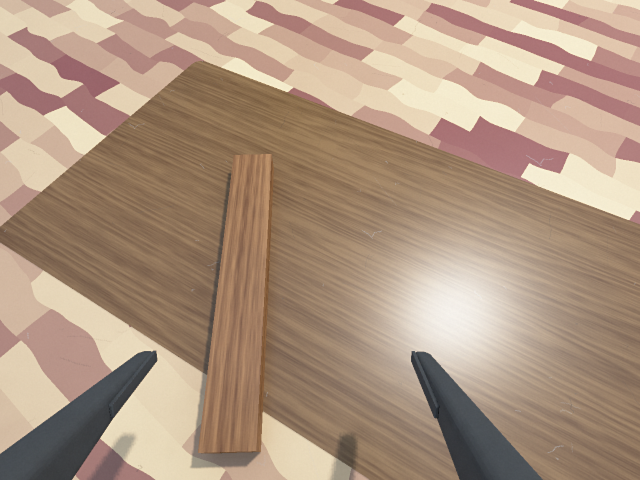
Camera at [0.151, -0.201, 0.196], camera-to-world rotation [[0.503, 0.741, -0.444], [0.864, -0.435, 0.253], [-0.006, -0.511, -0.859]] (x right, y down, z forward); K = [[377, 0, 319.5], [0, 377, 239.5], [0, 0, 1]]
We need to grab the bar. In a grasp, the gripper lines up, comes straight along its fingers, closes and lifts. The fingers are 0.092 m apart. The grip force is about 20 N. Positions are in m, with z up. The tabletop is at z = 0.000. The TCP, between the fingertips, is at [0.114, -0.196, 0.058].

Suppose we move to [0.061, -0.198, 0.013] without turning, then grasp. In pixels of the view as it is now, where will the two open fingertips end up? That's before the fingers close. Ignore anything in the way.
[154, 288] and [328, 288]

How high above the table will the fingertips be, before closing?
0.013 m

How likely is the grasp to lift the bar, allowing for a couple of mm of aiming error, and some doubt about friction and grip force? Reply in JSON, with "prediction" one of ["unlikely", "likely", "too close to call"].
{"prediction": "likely"}
